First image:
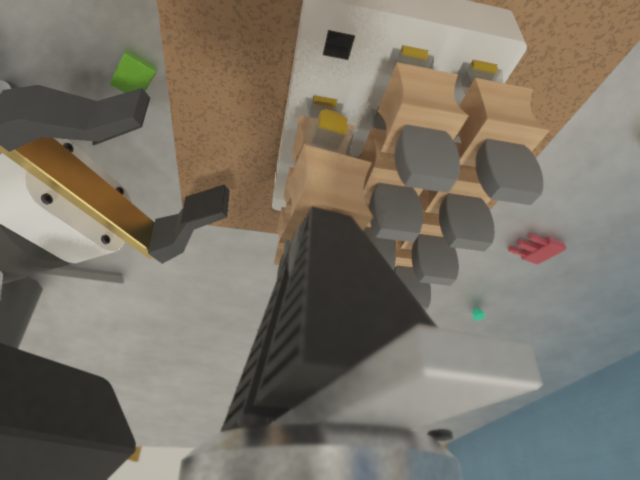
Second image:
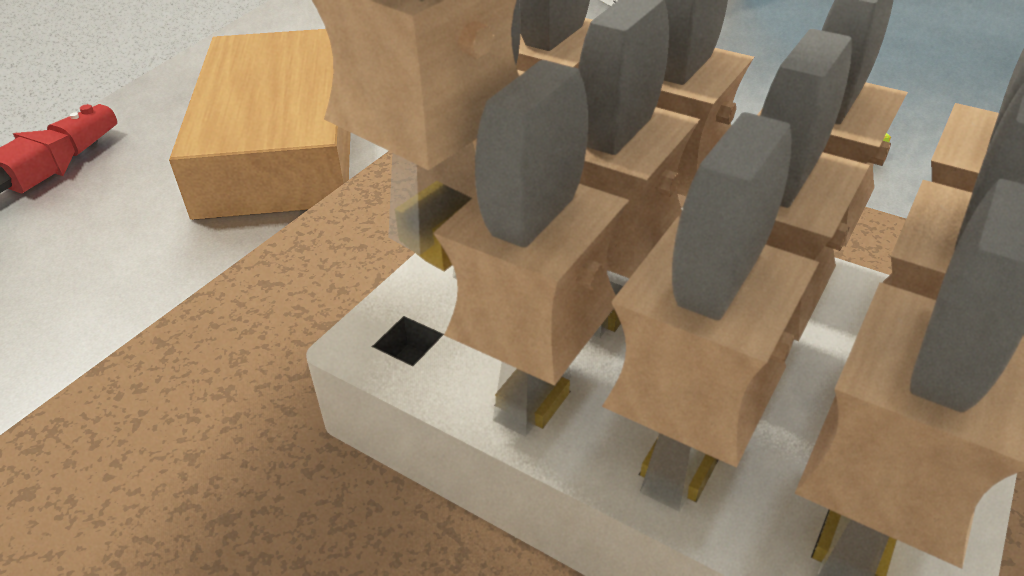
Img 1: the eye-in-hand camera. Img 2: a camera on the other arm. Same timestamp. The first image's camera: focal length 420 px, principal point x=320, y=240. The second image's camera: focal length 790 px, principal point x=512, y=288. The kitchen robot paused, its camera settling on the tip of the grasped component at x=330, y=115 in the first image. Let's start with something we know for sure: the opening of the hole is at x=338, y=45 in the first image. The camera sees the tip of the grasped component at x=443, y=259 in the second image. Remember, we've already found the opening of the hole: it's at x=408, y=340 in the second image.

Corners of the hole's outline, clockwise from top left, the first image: x=327, y=29, x=355, y=35, x=348, y=60, x=322, y=55
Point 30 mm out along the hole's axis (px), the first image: x=338, y=97
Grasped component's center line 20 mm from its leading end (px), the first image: x=328, y=155
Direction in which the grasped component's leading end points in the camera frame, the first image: [0.04, -0.84, 0.54]
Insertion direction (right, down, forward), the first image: [0.02, -0.83, 0.55]
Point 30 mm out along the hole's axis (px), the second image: x=390, y=216
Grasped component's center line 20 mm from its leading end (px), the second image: x=433, y=160
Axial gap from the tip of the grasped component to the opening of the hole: 25.6 mm
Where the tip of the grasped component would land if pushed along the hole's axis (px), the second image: x=453, y=363
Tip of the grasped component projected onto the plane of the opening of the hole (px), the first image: x=330, y=71
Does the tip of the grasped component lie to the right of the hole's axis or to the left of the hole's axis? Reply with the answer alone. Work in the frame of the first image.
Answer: Left
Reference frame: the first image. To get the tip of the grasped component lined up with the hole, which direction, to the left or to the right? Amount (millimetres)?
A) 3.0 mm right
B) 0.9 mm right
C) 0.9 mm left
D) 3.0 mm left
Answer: A
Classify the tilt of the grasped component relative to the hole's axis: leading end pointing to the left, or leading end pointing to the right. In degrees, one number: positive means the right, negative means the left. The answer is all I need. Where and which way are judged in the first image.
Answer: +1
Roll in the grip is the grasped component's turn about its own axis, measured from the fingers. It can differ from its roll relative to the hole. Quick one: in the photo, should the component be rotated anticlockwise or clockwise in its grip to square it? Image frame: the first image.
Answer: It should be rotated clockwise in its grip.
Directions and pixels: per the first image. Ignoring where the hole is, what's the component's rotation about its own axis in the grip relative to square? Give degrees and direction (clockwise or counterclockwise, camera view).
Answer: 3° counterclockwise
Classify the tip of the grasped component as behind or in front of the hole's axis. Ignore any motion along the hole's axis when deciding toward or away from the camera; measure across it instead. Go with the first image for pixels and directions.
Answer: Behind
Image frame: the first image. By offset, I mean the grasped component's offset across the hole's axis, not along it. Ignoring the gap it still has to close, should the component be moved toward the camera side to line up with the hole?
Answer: Yes
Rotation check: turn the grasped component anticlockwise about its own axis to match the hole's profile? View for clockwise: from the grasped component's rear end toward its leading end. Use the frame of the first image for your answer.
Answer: Yes
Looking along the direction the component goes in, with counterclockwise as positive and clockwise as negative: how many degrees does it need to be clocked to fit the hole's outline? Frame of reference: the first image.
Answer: 7°
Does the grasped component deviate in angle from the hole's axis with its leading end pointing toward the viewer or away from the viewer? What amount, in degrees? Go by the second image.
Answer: 1° away
